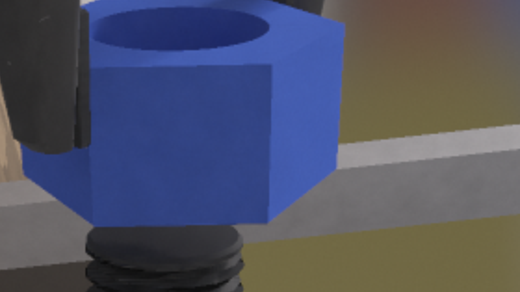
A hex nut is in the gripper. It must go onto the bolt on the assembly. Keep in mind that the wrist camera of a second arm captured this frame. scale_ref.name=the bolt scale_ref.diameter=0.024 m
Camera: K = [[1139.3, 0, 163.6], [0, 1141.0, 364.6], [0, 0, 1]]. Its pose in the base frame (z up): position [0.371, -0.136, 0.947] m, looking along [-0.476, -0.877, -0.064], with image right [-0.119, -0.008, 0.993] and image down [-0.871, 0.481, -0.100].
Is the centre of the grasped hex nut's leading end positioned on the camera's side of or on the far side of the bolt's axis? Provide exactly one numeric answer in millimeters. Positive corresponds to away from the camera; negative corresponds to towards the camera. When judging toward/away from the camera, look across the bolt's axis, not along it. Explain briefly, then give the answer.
Leading end at (179, 173), bolt at (164, 233)
Gap along the axis ≈ 9.3 mm
Pushed straight on, it lands at (178, 236)
Its miss has a component of 2.6 px towards the camera
Scale that way ≈ 2.13 px/mm
Offset = 2.6 / 2.13 = 1.2 mm
So: -1.2

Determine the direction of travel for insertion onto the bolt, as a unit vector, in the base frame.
[-0.99, 0.07, -0.13]

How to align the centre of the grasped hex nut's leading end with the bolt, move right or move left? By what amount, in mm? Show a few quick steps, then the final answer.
Leading end at (179, 173), bolt at (164, 233)
Gap along the axis ≈ 9.3 mm
Pushed straight on, it lands at (178, 236)
Its miss has a component of 13.9 px right
Scale that way ≈ 6.87 px/mm
Offset = 13.9 / 6.87 = 2.0 mm
So: Left, 2.0 mm

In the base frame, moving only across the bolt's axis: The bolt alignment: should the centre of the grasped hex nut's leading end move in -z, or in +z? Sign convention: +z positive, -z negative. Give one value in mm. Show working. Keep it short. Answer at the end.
Move right ≈ -2.0 mm, along [-0.13, 0.00, 0.99]
Move away from the camera ≈ 1.2 mm, along [-0.07, -1.00, -0.01]
z: -2.0 × 0.99 + 1.2 × -0.01 = -2.0 mm
So: -2.0

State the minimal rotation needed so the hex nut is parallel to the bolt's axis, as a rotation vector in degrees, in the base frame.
[1, -2, -5]

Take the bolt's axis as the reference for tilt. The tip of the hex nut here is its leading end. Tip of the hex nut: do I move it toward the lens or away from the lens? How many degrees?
Toward the lens, 5°

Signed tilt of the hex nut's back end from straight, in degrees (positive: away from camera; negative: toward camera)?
-5°

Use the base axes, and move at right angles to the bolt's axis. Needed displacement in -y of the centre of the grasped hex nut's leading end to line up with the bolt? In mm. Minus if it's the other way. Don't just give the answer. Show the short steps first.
Move right ≈ -2.0 mm, along [-0.13, 0.00, 0.99]
Move away from the camera ≈ 1.2 mm, along [-0.07, -1.00, -0.01]
y: -2.0 × 0.0 + 1.2 × -1.0 = -1.2 mm
So: +1.2

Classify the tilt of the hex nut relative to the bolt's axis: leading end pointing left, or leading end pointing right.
Right

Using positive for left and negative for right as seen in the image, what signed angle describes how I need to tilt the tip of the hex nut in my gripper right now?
2°
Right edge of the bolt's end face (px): (238, 234)
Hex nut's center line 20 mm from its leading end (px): (177, 30)
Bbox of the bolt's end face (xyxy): [90, 212, 238, 258]
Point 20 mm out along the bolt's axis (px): (166, 95)
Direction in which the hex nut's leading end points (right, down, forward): [0.02, 0.87, 0.49]
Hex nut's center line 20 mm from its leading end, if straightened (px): (182, 27)
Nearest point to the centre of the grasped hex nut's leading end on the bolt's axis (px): (165, 171)
